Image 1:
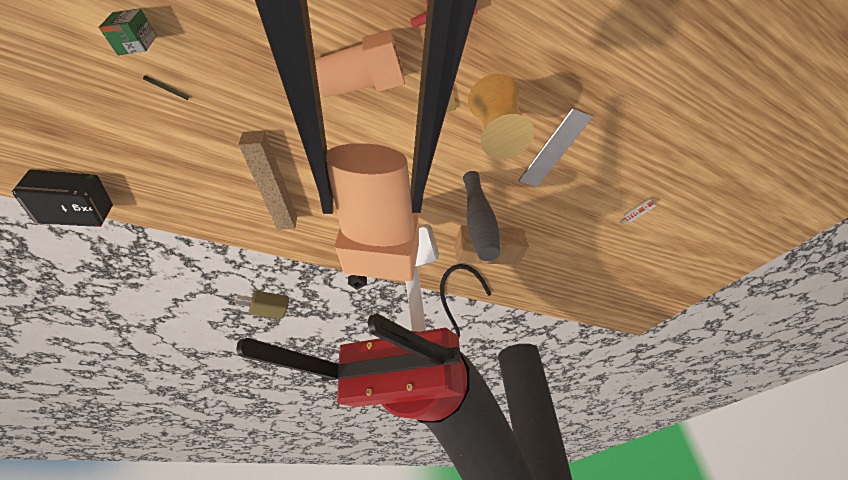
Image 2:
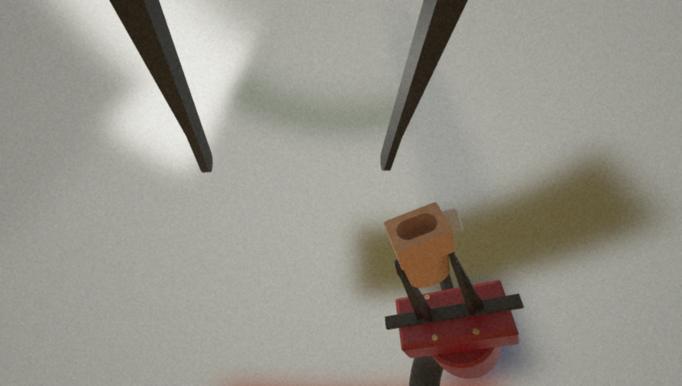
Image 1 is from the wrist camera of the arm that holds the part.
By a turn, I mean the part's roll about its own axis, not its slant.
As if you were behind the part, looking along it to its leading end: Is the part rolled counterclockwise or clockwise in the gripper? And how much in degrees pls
clockwise, 13°

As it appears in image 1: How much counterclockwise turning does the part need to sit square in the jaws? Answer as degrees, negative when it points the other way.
13

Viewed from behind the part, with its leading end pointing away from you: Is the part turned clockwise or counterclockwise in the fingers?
clockwise
